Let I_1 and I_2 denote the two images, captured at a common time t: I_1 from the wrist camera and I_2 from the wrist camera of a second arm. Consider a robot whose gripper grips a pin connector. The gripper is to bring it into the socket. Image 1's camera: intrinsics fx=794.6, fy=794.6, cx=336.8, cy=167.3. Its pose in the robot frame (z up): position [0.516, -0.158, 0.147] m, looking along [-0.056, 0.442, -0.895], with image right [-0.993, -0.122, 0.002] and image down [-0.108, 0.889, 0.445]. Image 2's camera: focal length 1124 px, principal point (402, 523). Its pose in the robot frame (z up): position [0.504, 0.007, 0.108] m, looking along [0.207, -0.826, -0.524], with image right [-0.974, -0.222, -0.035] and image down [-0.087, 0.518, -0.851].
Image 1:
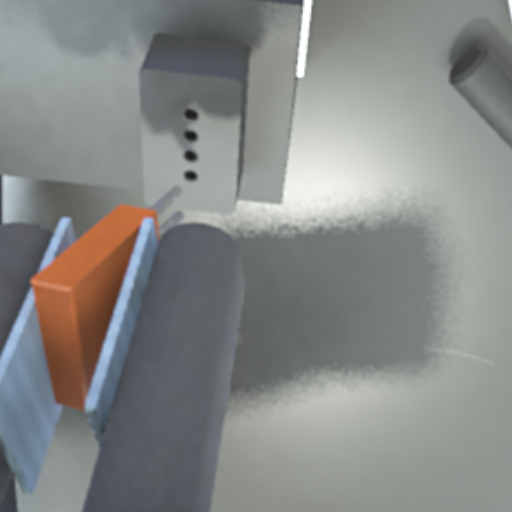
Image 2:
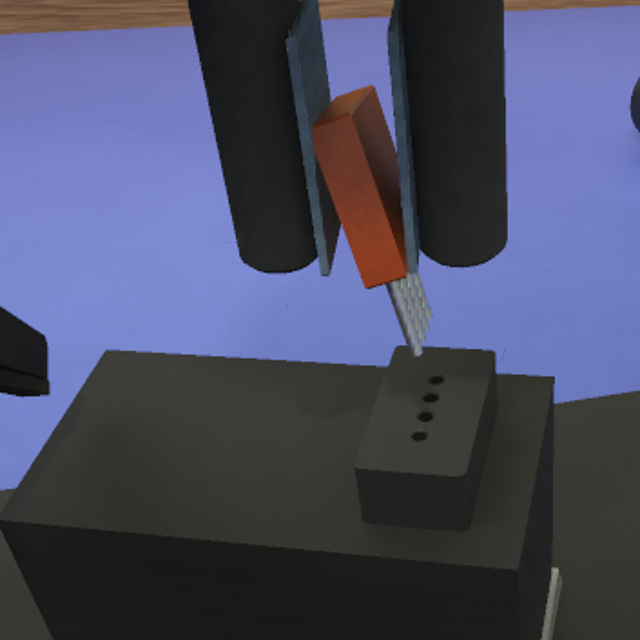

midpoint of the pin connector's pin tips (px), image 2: (422, 335)
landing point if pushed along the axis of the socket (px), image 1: (196, 164)
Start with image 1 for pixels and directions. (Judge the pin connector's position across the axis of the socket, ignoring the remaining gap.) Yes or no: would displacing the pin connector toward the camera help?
Yes
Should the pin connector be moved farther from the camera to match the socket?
No
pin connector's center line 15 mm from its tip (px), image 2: (376, 203)
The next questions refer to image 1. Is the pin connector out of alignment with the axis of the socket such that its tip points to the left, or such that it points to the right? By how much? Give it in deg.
19 deg right
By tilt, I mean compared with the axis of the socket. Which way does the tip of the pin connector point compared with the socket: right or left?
Right
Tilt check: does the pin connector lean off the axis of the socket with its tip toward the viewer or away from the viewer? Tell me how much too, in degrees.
9 deg away
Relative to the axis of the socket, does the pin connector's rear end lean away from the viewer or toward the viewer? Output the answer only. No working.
toward
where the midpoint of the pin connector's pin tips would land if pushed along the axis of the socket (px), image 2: (430, 423)
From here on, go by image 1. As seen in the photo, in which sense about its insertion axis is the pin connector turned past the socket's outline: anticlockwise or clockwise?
anticlockwise
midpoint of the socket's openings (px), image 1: (190, 146)
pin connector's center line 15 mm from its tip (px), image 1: (116, 293)
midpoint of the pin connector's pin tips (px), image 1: (180, 227)
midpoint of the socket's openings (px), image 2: (428, 406)
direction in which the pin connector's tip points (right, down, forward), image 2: [0.33, 0.83, 0.45]
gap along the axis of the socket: 12 mm
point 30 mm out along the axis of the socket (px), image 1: (142, 323)
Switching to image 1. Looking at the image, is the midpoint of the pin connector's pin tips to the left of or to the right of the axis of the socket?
right
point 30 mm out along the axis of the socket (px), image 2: (407, 172)
